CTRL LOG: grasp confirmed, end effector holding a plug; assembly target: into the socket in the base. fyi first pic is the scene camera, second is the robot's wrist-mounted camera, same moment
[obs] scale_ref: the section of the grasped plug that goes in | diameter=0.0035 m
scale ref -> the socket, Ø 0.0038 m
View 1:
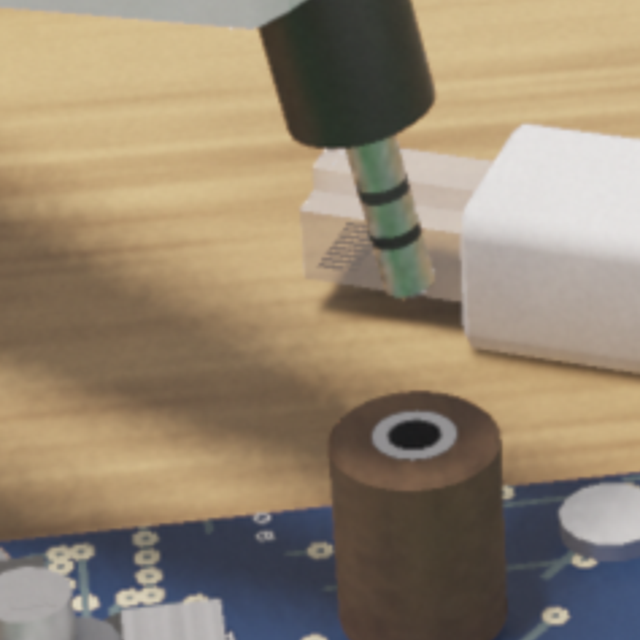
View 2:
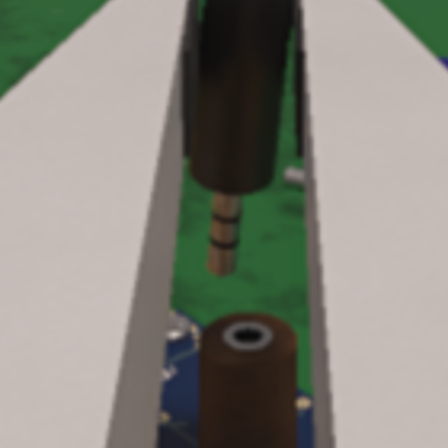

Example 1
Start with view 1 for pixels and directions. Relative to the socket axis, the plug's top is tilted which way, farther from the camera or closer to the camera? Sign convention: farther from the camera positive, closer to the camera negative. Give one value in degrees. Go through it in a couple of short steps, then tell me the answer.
If it were straight, the plug would be seen about 58° from end-on
It's seen about 60° from end-on
Its top leans 60 - 58 = 2° farther from the camera, so its tip points closer to the camera
Final answer: 2
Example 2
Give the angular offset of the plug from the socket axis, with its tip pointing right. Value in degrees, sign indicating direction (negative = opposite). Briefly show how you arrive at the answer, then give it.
Tip at (411,288)
20 mm back along its center line: (339,29)
If it were straight, that would be at (398,24)
The difference has a component of 59.3 px left
At about 15.52 px/mm, that's 59.3 / 15.52 = 3.8 mm
Its top leans asin(3.8 / 20) = 11° that way, so its tip points right
Final answer: 11
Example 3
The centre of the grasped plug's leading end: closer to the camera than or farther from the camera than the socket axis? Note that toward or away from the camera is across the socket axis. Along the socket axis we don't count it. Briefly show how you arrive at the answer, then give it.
View 1: tip at (411,288), socket at (414,435)
View 2: tip at (221,269), socket at (247,336)
Let g be the gap along the axis, d the offset away from view 1's camera, and s the offset to the right in view 1
s ≈ 0.3 mm
In view 1 it looks 9.9 mm out along the axis: 0.83 g + 0.56 d = 9.9
In view 2 it looks 7.3 mm out along the axis: 0.86 g - 0.29 d + 0.42 s = 7.3
Solving: g = 9.5 mm, d = 3.5 mm
Final answer: Farther
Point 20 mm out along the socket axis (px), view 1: (401,180)
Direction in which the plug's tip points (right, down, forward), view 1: [0.20, 0.83, 0.52]
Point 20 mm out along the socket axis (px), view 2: (247,179)
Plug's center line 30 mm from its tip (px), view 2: (244,47)
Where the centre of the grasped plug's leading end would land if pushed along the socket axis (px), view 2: (221,344)
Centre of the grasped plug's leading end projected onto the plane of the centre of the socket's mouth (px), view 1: (417,406)
